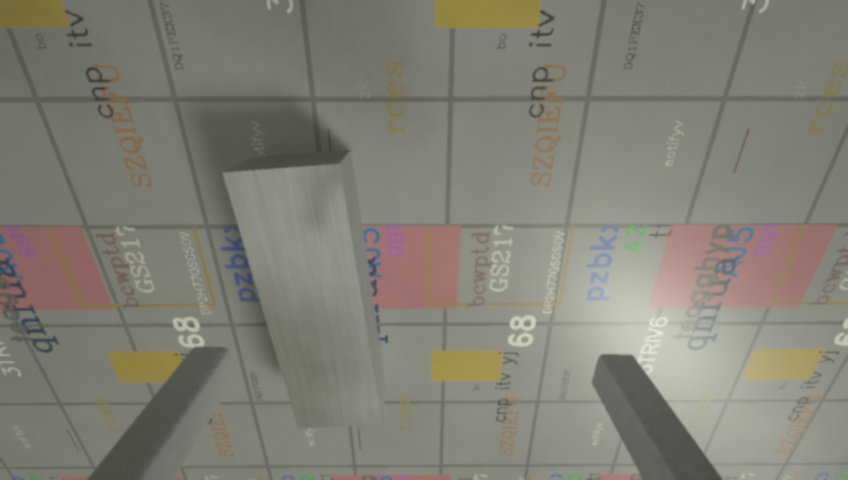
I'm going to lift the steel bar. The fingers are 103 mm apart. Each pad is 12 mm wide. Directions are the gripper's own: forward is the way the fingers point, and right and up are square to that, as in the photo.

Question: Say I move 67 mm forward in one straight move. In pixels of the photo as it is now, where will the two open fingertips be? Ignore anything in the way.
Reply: (300, 255) and (532, 260)

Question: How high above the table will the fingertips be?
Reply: 14 mm

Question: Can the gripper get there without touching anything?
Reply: No
